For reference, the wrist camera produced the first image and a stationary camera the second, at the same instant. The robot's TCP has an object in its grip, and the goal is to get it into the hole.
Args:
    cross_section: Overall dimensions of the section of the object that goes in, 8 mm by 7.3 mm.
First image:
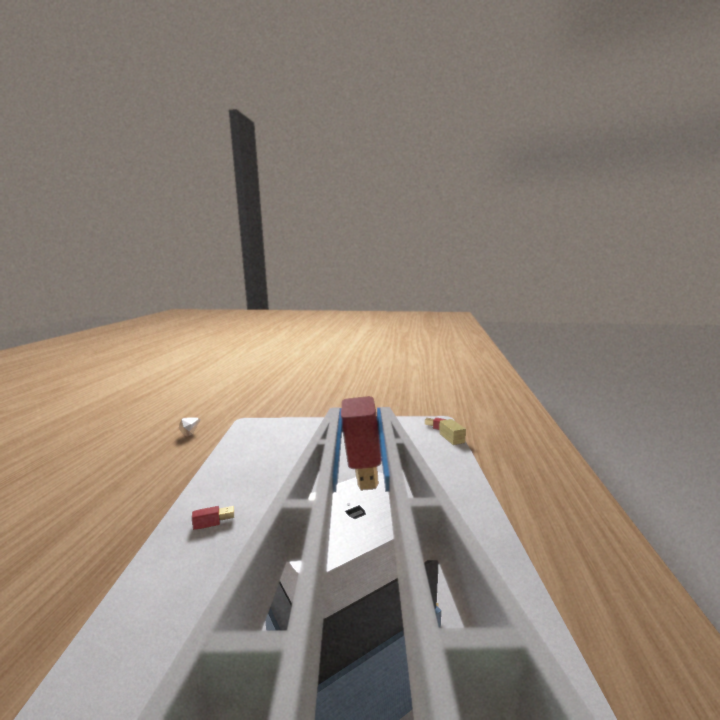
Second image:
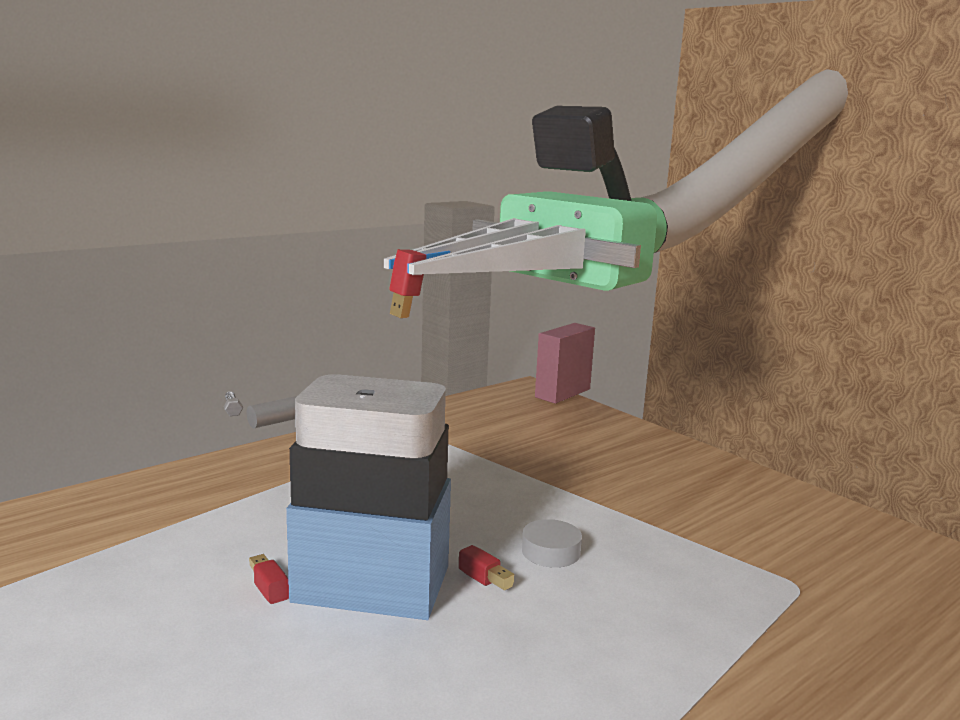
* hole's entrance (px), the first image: (356, 512)
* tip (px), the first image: (368, 483)
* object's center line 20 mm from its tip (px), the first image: (362, 438)
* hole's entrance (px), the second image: (366, 392)
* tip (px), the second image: (400, 316)
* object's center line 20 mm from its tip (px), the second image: (407, 277)
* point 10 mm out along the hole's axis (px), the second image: (366, 373)
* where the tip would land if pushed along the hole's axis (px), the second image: (399, 378)
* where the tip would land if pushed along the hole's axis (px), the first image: (368, 557)
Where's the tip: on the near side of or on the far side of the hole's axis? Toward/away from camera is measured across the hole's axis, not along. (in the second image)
far side
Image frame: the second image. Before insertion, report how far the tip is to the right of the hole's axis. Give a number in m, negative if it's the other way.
0.0166
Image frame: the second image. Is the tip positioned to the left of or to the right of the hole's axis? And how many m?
0.0166 m right
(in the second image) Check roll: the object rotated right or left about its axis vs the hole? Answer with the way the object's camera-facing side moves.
left
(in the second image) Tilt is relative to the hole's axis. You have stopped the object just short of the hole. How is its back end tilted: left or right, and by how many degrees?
Right, 10°
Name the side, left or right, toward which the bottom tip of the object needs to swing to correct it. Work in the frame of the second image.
right
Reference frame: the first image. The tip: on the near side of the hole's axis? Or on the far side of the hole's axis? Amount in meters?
0.0272 m to the near side
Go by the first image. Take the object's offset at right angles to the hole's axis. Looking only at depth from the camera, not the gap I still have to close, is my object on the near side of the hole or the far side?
It's on the near side.
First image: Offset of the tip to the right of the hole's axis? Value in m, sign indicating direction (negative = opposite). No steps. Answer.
0.0050
